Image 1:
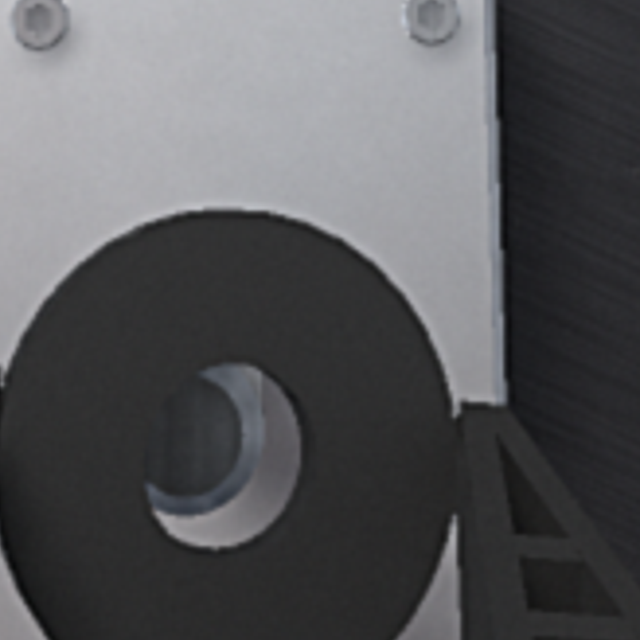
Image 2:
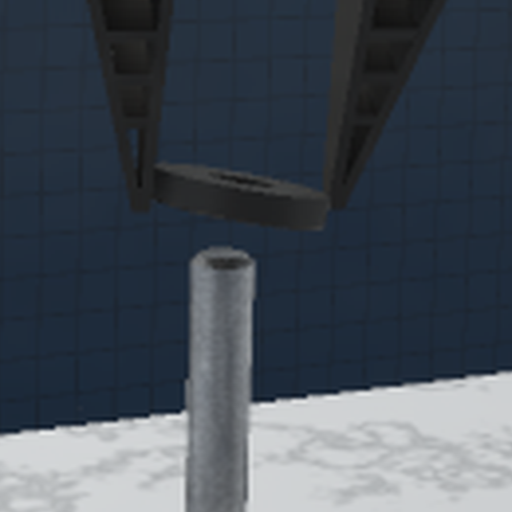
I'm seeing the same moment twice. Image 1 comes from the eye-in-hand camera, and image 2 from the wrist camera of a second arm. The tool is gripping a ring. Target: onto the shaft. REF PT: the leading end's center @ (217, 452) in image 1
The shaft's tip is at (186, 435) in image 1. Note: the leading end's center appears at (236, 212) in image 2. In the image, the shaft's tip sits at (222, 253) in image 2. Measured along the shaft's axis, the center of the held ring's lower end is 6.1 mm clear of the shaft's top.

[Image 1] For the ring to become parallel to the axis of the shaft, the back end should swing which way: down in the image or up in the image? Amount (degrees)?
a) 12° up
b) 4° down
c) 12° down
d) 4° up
b
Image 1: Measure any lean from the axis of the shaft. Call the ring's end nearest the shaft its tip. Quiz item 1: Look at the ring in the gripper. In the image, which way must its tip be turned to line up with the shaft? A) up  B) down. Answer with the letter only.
A
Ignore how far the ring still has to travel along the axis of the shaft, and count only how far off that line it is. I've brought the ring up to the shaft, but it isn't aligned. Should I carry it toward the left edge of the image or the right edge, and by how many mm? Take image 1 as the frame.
The left edge, 2 mm
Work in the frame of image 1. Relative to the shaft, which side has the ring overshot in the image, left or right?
Right
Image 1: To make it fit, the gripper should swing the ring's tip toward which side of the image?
Right
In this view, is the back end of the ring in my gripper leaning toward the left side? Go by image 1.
No
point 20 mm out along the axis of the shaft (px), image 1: (178, 501)
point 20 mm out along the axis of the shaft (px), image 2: (226, 120)
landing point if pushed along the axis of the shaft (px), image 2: (235, 253)
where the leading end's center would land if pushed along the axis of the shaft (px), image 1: (217, 433)
